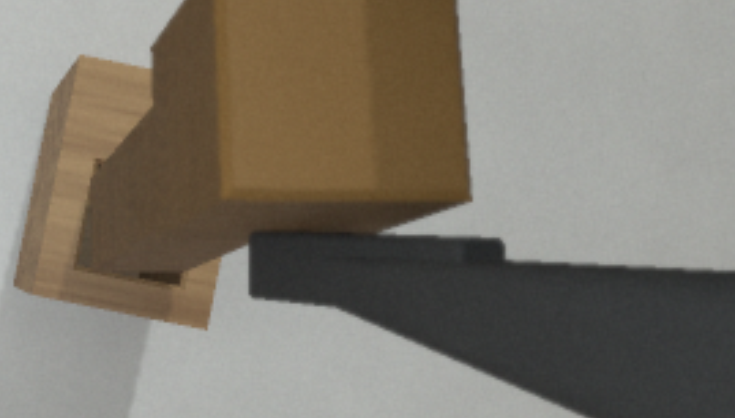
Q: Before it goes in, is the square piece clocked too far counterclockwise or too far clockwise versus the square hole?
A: counterclockwise

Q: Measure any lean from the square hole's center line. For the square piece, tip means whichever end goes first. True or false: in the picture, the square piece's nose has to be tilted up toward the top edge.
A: True

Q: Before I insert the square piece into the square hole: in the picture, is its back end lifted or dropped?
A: Lifted

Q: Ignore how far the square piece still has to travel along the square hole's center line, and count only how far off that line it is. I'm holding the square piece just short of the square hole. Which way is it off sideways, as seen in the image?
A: Left.
